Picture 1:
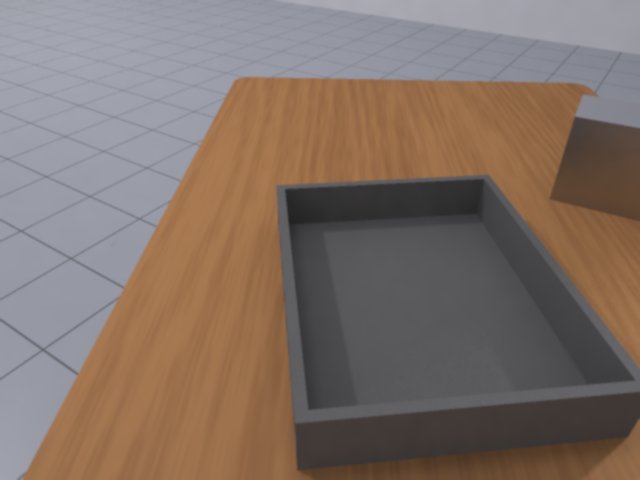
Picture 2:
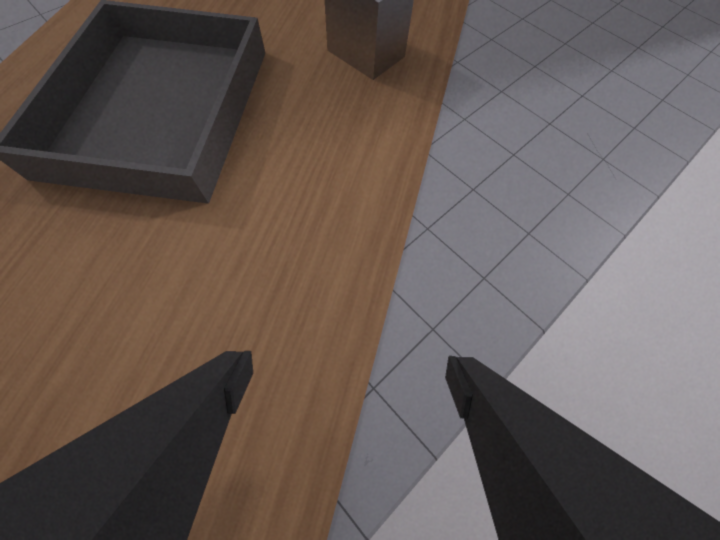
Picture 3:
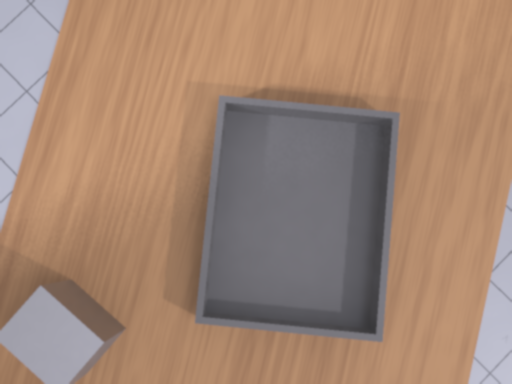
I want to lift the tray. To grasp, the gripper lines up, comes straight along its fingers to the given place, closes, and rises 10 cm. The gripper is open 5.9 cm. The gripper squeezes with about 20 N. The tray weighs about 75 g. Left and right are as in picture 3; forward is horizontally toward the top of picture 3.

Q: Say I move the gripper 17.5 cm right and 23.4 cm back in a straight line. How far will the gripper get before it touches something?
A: All the way
